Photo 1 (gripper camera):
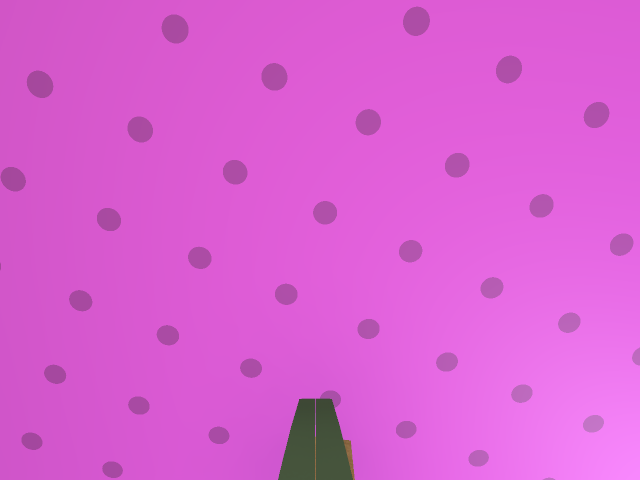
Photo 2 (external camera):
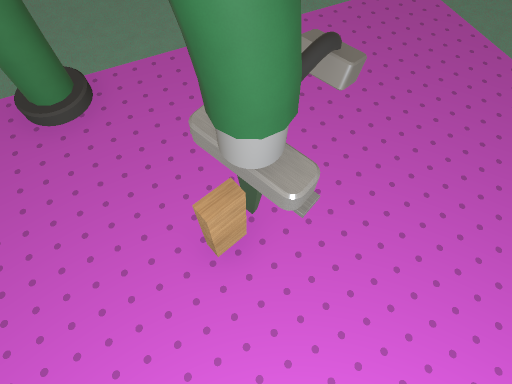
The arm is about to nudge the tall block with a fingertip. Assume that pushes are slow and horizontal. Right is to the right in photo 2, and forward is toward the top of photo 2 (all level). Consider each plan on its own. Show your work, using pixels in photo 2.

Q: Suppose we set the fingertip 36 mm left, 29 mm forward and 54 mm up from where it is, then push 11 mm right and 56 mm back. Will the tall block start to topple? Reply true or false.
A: Center of mass: (223, 221)
Path: (214, 159) to (222, 212)
The push is 64 mm up, and the edge of the base is 11 mm past the center of mass.
Tipping takes table friction over about 0.2, and most tables have more.
Answer: true

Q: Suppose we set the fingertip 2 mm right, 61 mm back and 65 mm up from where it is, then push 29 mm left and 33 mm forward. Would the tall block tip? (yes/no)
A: Center of mass: (223, 221)
Path: (253, 245) to (219, 208)
The push is 76 mm up, and the edge of the base is 10 mm past the center of mass.
Tipping takes table friction over about 0.1, and most tables have more.
Answer: yes

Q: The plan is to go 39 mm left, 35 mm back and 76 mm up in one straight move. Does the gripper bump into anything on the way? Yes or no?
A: Path of the gripper's tip: (251, 209) to (203, 210)
Height above the table: 11 mm to 87 mm
After 22 mm, a finger hits the tall block at (230, 177).
Answer: Yes
